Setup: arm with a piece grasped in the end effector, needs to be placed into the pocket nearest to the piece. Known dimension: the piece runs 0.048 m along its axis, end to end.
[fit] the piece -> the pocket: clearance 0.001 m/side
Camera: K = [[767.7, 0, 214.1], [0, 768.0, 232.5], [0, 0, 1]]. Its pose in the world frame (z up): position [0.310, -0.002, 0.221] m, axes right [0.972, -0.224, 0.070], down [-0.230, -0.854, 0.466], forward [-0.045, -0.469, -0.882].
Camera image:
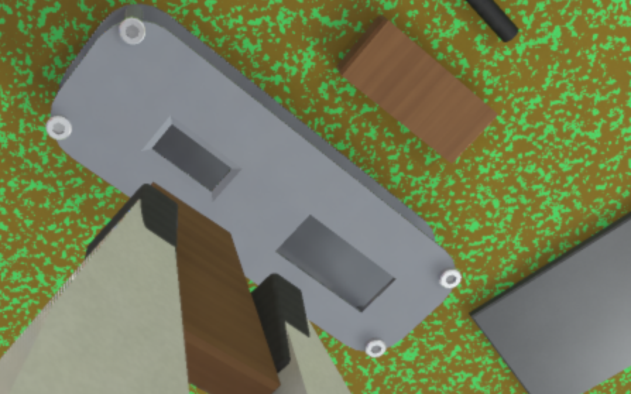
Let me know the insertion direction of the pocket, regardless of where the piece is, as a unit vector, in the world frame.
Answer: [0.00, 0.00, -1.00]
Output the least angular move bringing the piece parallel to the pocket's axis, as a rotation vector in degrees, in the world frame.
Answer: [-3, -4, 0]
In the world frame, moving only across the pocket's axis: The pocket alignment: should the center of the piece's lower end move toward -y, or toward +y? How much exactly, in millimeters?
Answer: 14.1 mm -y
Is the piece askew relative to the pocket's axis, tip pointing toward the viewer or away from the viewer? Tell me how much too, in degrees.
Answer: 3 deg toward
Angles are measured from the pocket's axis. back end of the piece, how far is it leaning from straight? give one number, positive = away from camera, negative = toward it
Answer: +3°
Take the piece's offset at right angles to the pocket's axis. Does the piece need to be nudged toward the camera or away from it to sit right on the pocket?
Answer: Away from it
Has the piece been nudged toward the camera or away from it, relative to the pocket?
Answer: Toward it
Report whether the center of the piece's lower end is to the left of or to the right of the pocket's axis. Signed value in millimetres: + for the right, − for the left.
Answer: -3.9
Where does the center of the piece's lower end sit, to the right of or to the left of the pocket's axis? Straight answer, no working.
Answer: Left
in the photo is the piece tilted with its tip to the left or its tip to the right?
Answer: left
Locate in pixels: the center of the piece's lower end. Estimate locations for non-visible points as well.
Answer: [181, 218]
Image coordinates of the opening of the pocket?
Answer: [192, 160]
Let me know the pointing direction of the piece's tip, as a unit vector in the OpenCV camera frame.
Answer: [-0.15, -0.50, 0.86]
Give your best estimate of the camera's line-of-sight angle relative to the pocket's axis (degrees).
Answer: 23
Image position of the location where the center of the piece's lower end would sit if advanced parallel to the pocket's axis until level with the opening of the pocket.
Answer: [173, 114]
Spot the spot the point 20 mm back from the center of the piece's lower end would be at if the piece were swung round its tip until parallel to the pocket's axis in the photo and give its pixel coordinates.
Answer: [184, 270]
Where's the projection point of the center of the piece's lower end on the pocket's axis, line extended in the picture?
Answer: [205, 275]
